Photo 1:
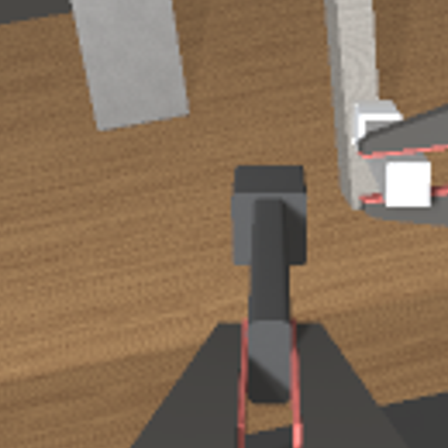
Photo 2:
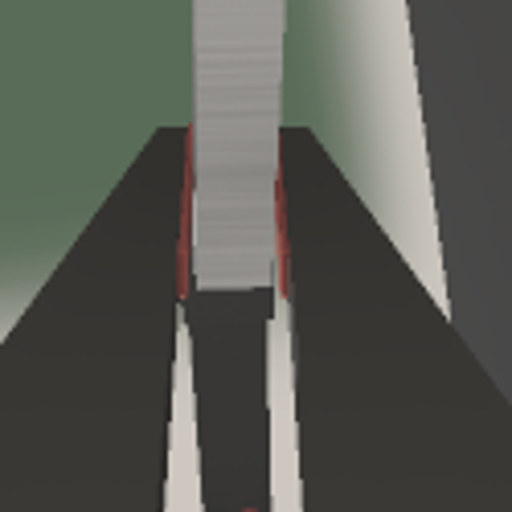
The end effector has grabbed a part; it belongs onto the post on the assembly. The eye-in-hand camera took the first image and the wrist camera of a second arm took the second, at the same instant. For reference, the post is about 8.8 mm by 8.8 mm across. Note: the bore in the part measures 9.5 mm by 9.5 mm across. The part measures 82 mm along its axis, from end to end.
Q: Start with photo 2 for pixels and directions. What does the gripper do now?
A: Tilt the part's back end 3 degrees left, pivoting on its leading end. Move the part 1.6 mm right and 28.9 mm toward the camera. Then guide it straight on.
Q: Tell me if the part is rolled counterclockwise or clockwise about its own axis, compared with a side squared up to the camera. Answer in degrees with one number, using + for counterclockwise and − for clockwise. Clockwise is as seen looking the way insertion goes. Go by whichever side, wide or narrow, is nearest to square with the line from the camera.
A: -2
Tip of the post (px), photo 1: x=408, y=185
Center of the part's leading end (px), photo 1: x=269, y=198
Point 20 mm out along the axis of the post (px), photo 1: x=420, y=206
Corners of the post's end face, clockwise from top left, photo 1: x=387, y=163, x=430, y=163, x=428, y=205, x=386, y=205
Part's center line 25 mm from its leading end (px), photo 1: x=269, y=235
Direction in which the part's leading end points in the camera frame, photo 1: [0.02, -0.39, 0.92]
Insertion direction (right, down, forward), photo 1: [0.03, -0.34, 0.94]
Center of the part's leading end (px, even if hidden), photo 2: x=220, y=178
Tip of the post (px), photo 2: x=231, y=263
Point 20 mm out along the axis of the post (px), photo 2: x=229, y=379
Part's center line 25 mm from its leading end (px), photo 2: x=226, y=306
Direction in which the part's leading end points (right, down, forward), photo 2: [-0.03, -0.79, -0.61]
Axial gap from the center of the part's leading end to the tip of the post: 9.8 mm
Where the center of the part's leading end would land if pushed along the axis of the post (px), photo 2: x=221, y=121
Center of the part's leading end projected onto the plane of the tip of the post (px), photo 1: x=269, y=187
